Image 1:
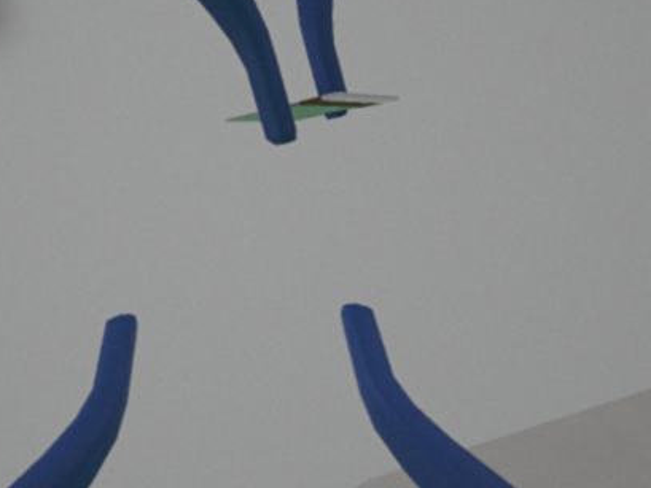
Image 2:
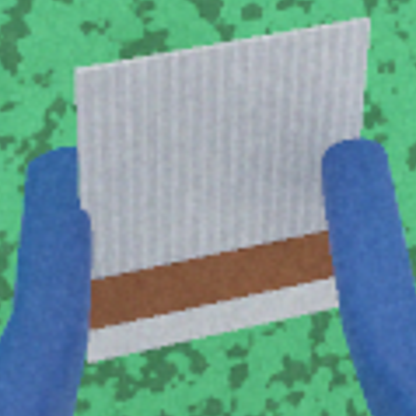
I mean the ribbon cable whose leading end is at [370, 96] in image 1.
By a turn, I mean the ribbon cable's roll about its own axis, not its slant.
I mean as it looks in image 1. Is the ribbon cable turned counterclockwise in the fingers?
No
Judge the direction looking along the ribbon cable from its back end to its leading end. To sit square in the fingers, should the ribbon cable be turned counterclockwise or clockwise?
Clockwise
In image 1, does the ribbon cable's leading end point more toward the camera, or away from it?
Toward
